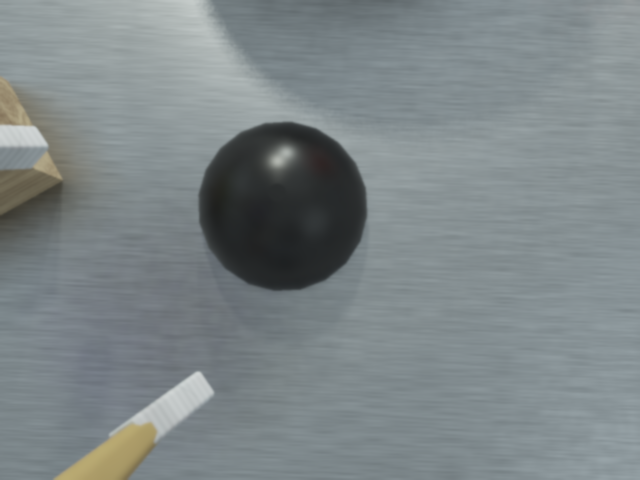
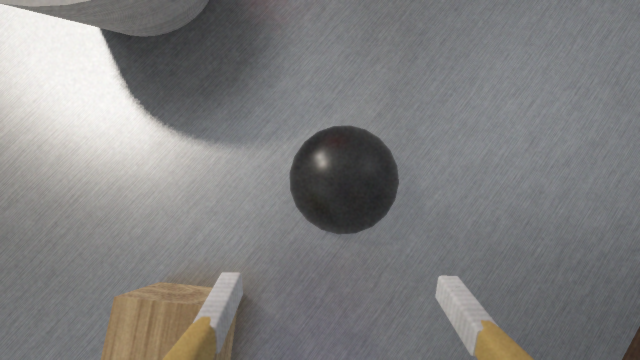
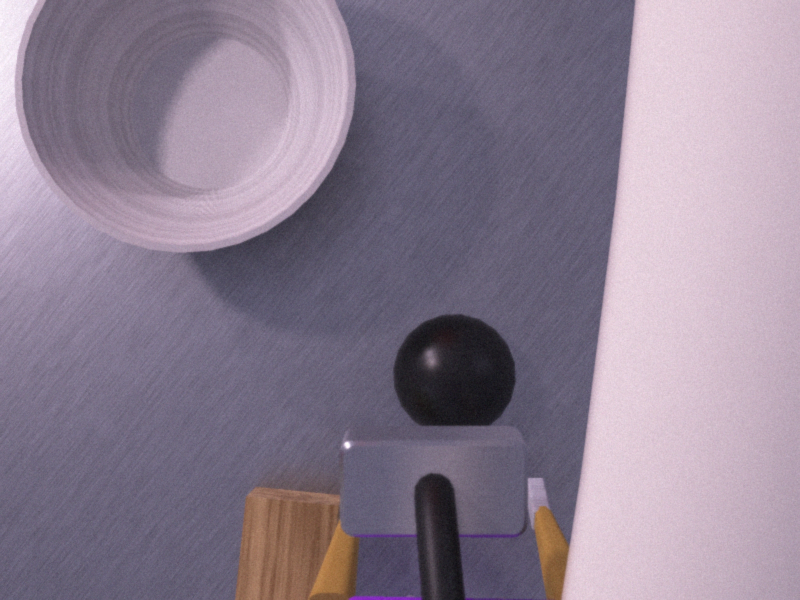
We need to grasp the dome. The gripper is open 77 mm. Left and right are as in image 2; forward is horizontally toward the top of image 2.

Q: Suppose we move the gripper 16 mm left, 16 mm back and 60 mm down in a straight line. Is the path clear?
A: No
